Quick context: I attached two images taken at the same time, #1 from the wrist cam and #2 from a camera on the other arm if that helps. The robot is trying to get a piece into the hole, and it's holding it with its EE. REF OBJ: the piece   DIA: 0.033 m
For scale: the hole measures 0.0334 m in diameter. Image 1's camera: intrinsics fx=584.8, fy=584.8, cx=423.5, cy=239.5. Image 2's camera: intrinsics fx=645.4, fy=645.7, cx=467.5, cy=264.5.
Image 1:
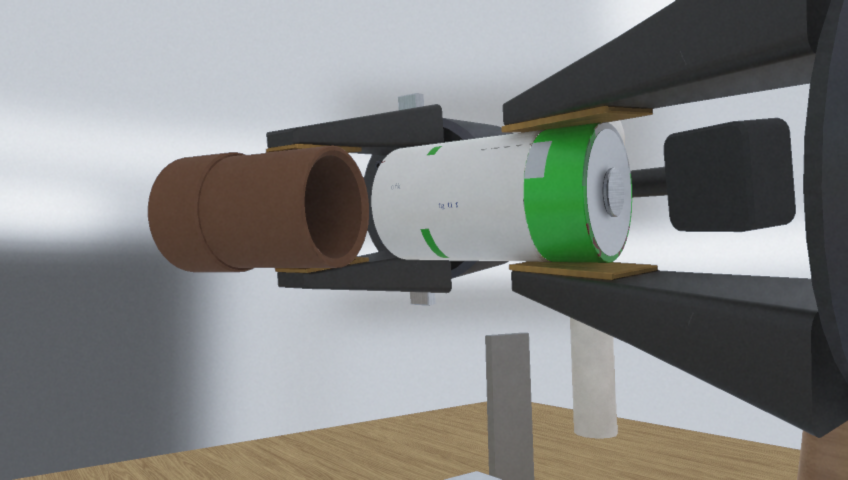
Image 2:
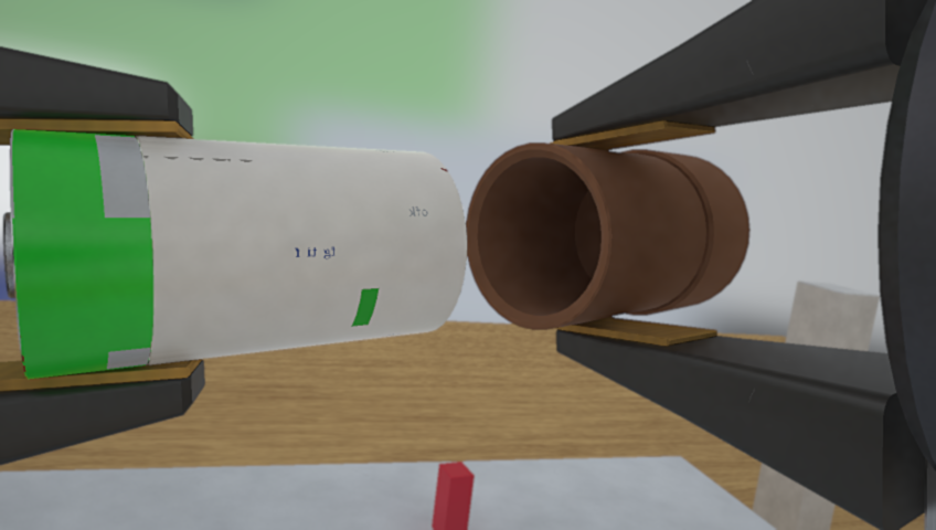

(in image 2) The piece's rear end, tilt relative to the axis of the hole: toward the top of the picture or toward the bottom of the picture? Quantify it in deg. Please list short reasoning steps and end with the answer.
Tip at [420, 242]
50 mm back along its center line: [111, 252]
If it were straight, that would be at [128, 254]
The difference has a component of 2.9 px toward the top of the picture
At about 7.35 px/mm, that's 2.9 / 7.35 = 0.4 mm
Its rear end leans asin(0.4 / 50) = 0° that way
Final answer: 0°

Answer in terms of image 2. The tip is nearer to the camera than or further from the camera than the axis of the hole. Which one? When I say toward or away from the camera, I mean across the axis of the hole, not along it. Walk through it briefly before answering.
Image 2: tip at [420, 242], hole at [529, 237]
Image 1: tip at [407, 204], hole at [338, 206]
Let g be the gap along the axis, d the offset away from image 2's camera, and s the offset downward in image 2
s ≈ 0.2 mm
In image 2 it looks 20.1 mm out along the axis: 0.64 g + 0.77 d = 20.1
In image 1 it looks 20.4 mm out along the axis: 0.84 g - 0.55 d + 0.02 s = 20.4
Solving: g = 26.8 mm, d = 3.8 mm
Final answer: further

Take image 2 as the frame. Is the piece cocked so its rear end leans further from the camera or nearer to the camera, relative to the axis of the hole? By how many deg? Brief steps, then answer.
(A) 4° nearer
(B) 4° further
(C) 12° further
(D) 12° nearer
If it were straight, the piece would be seen about 49° from end-on
It's seen about 61° from end-on
Its rear end leans 61 - 49 = 12° further from the camera, so its tip points nearer to the camera
Final answer: C
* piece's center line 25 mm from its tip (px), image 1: [479, 200]
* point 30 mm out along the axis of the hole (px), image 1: [422, 202]
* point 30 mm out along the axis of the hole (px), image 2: [421, 241]
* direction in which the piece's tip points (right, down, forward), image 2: [0.84, -0.05, 0.54]
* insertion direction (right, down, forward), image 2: [0.71, -0.06, 0.70]
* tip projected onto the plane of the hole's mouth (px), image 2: [515, 238]
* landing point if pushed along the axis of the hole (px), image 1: [332, 208]
